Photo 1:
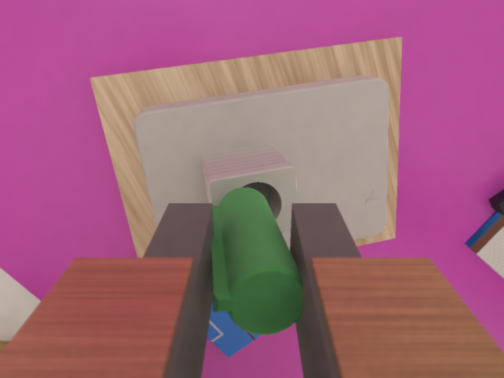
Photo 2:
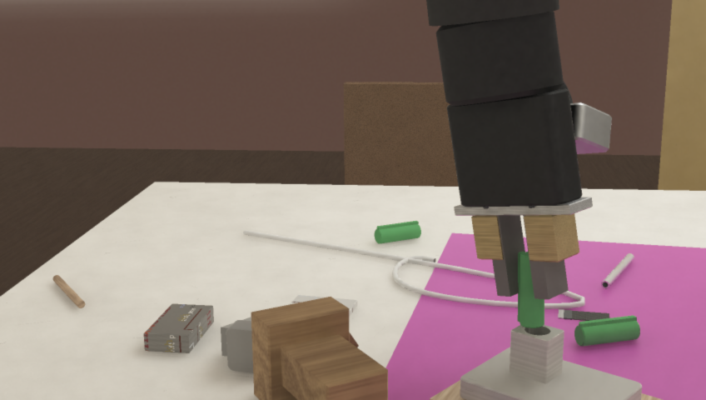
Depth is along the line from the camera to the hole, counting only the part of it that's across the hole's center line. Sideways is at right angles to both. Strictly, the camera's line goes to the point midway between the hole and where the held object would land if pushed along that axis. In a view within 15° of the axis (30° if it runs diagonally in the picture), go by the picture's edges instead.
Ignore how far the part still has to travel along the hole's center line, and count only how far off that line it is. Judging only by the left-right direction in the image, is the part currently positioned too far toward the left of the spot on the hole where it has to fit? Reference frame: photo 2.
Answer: Yes
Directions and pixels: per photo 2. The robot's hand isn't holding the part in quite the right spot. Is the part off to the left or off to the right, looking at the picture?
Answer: It's off to the left.
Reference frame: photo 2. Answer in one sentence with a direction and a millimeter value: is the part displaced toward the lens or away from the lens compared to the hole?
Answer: It is displaced 2.5 mm away from the lens.
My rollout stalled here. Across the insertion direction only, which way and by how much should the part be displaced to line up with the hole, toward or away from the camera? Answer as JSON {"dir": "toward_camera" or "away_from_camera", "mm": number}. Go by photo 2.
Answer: {"dir": "toward_camera", "mm": 2.5}
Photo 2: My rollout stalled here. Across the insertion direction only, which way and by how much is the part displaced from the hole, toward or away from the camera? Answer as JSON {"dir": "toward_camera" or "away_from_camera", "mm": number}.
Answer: {"dir": "away_from_camera", "mm": 2.5}
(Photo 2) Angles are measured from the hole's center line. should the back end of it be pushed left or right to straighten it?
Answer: right
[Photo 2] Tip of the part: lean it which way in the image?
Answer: Left
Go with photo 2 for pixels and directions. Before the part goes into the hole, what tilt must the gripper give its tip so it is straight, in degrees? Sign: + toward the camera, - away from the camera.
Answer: -5°
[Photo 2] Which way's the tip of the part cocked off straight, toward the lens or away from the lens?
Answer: Toward
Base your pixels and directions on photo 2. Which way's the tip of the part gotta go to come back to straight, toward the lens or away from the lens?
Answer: Away
